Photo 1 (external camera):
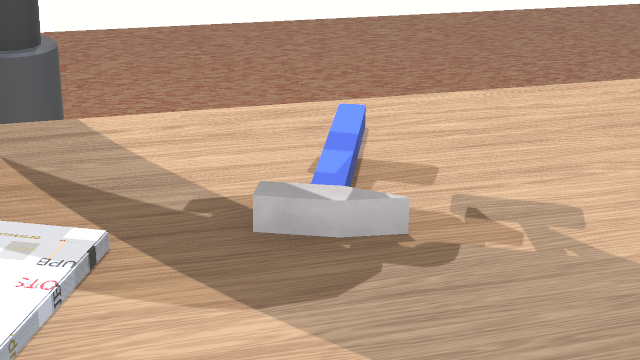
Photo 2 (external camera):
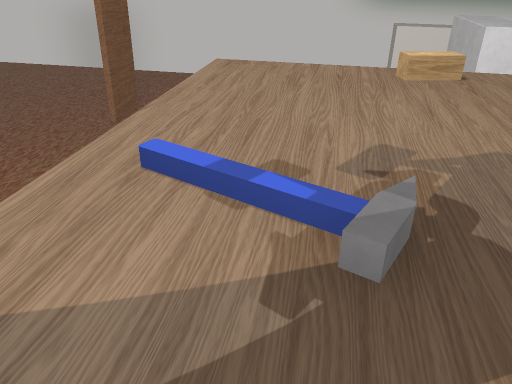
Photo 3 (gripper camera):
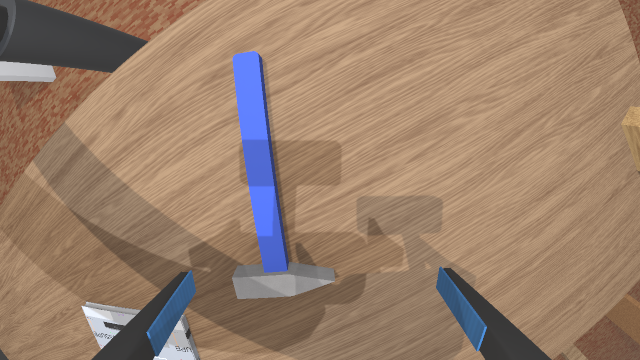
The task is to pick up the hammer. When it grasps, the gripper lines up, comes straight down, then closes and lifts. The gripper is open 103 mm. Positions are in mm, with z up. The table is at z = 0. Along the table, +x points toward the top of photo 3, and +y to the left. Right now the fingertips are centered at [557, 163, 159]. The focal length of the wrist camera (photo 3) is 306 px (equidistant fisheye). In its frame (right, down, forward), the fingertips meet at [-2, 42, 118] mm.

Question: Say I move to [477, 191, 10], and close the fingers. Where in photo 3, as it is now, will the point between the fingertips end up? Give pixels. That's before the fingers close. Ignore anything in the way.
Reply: [284, 272]

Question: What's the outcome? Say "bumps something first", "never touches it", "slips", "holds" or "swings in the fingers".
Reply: holds
